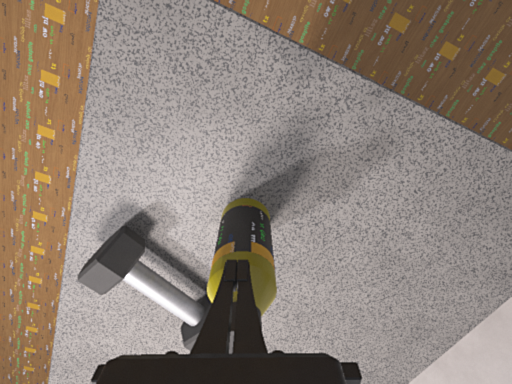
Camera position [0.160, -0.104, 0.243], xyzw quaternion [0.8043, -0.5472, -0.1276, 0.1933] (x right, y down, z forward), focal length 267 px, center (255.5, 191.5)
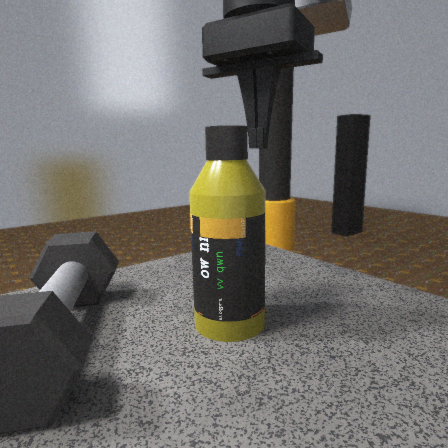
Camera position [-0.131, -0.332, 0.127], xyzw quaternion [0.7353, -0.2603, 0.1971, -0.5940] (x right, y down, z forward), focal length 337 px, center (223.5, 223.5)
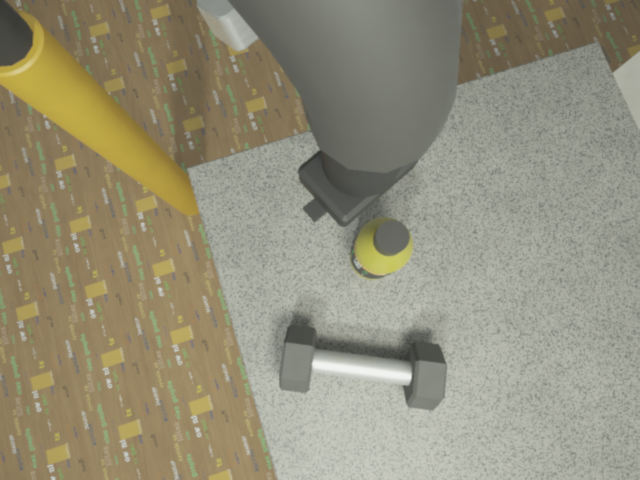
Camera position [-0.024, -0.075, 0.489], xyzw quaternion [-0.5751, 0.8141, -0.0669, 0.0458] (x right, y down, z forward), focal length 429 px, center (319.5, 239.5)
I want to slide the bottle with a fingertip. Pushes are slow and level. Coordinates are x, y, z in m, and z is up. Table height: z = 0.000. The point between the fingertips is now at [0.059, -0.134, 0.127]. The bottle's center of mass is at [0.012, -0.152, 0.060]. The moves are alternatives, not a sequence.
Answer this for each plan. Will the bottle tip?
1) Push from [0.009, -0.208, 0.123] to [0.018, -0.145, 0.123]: Yes
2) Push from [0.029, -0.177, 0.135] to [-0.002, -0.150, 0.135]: Yes
